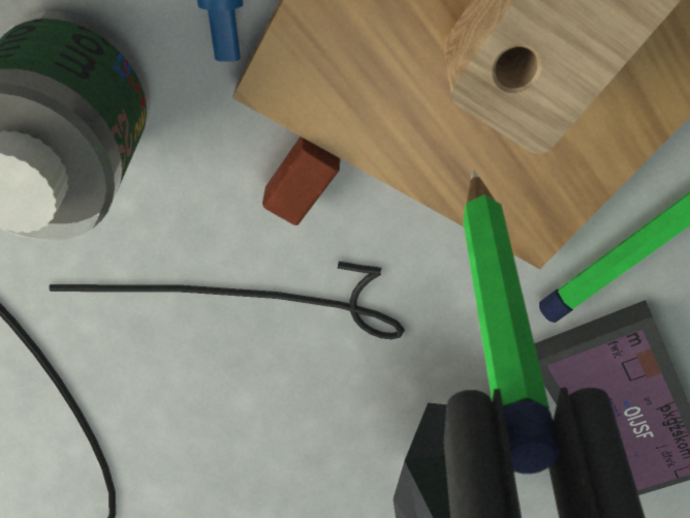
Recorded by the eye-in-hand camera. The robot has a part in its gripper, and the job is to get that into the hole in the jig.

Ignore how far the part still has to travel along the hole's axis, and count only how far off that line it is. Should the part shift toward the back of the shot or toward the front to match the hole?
Toward the front
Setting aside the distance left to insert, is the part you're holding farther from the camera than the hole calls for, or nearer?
Farther
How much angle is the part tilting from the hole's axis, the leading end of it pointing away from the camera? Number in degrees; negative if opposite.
1
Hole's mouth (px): [516, 69]
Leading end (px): [474, 172]
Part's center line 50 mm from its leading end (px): [494, 277]
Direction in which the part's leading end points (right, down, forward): [0.01, -0.69, 0.73]
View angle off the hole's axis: 25°
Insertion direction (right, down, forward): [0.00, -0.70, 0.71]
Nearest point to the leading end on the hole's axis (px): [522, 86]
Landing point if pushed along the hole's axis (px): [470, 153]
